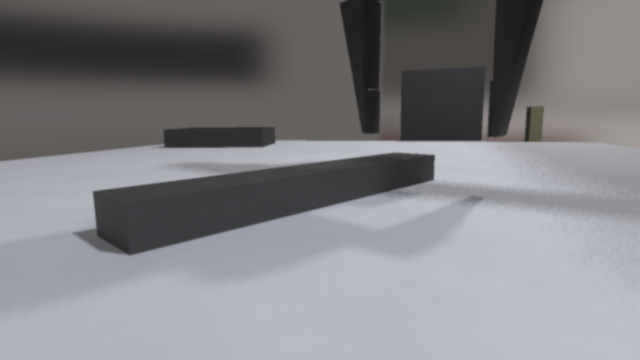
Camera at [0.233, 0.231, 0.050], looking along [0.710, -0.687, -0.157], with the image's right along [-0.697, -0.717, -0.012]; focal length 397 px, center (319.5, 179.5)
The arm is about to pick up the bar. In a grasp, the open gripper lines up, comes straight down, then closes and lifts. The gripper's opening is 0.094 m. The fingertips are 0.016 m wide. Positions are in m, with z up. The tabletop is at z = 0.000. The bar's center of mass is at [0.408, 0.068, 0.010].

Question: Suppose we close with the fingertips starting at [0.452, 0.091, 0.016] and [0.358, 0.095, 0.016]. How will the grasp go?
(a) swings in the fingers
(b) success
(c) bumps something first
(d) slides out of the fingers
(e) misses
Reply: b
